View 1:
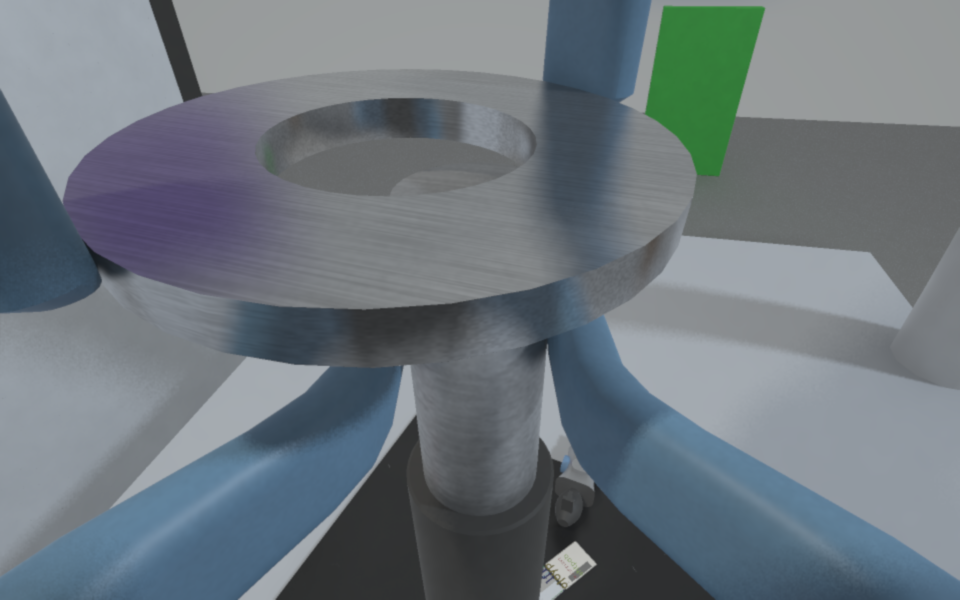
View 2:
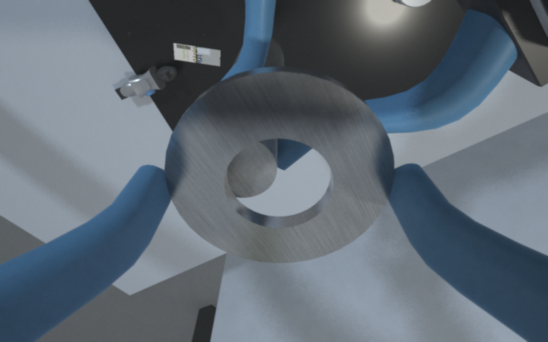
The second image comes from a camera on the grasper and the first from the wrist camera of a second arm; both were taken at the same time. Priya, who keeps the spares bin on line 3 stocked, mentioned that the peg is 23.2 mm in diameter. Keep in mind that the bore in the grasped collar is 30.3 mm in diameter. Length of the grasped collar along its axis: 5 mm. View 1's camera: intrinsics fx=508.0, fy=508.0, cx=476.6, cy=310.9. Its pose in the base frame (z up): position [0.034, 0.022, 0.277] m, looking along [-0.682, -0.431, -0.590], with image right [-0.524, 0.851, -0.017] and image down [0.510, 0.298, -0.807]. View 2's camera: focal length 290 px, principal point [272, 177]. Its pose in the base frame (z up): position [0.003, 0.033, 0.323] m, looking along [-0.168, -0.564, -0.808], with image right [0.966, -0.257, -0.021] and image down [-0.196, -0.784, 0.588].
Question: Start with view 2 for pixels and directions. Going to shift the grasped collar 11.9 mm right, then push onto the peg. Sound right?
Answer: No. That move goes the wrong way. Tilt the grasped collar's rear end 3° farther from the camera, pivoting on its leading end. Move the grasped collar 11.9 mm left. Then slide it straight on.

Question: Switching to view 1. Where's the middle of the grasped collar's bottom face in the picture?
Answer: [403, 182]

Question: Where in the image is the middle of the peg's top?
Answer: [474, 192]

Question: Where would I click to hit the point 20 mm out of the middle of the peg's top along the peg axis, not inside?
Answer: [470, 26]

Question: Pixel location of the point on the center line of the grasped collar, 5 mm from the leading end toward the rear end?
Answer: [400, 140]

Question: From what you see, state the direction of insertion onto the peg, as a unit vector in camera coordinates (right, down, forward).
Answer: [0.02, 0.81, 0.59]

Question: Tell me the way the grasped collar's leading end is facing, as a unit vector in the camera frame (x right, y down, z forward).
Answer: [-0.02, 0.79, 0.62]

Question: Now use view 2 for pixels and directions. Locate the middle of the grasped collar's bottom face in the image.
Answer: [278, 177]

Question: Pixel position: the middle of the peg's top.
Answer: [239, 169]

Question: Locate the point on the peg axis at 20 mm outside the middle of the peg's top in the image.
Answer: [230, 213]

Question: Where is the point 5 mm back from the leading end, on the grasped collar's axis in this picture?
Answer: [278, 187]

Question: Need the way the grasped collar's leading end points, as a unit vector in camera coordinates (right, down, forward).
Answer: [0.02, -0.55, 0.83]

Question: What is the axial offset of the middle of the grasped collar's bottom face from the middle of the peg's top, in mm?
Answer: 5.1 mm

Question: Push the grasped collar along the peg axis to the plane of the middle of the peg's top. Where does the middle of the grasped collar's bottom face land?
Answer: [278, 167]

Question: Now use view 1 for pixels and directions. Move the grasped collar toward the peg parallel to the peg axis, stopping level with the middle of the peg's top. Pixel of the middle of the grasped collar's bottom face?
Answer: [407, 222]

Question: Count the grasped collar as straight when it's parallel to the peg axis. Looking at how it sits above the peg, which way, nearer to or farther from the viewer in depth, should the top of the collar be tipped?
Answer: Away from the viewer

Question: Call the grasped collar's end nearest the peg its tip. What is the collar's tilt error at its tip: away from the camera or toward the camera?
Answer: The tip is off by 2° away from the camera.

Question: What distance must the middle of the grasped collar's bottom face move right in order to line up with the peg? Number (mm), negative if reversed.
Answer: 8.9

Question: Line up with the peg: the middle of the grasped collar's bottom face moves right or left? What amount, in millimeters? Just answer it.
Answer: right, 8.9 mm

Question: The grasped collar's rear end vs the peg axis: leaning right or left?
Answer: right
